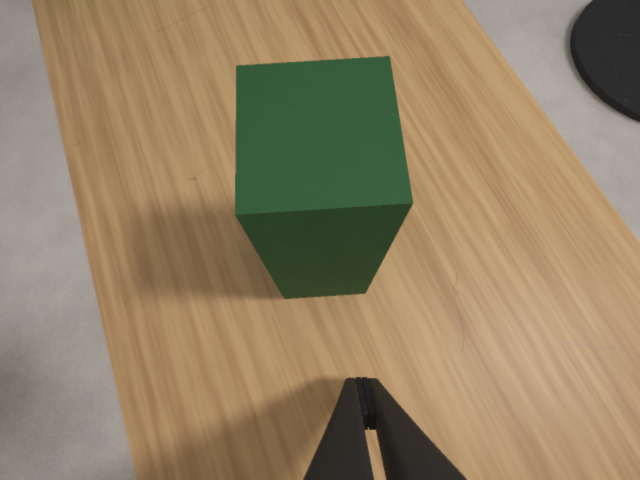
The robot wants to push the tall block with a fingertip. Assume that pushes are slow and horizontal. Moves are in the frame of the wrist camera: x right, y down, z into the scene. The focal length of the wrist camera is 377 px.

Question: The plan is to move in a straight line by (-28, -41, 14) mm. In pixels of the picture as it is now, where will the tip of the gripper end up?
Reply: (283, 262)

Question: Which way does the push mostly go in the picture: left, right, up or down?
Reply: up

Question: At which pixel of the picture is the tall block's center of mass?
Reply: (320, 214)

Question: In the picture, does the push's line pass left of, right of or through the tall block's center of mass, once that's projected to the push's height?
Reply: Left of it

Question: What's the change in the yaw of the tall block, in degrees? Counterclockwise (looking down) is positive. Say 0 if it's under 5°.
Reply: -30

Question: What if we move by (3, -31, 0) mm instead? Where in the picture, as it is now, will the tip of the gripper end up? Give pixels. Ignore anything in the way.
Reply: (370, 292)
